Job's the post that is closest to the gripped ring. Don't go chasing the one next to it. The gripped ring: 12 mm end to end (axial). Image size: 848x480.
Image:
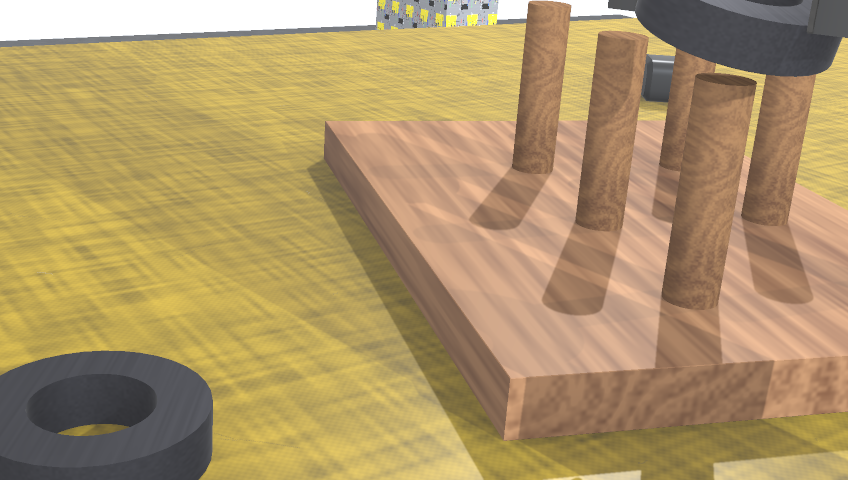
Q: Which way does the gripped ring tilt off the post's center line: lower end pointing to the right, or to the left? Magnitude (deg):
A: 9° left
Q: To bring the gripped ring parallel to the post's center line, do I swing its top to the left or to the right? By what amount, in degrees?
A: 9° left
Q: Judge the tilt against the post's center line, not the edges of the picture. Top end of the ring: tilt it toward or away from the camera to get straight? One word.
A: away
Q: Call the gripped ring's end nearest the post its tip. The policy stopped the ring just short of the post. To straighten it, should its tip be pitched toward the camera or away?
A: Its tip should be pitched toward the camera.
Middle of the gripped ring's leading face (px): (732, 34)
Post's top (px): (725, 79)
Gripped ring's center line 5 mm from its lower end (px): (738, 14)
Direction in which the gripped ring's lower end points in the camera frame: [-0.17, 0.84, 0.52]
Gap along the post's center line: 11.2 mm
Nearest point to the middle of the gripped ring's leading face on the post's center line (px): (733, 34)
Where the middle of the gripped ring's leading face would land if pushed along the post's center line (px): (724, 79)
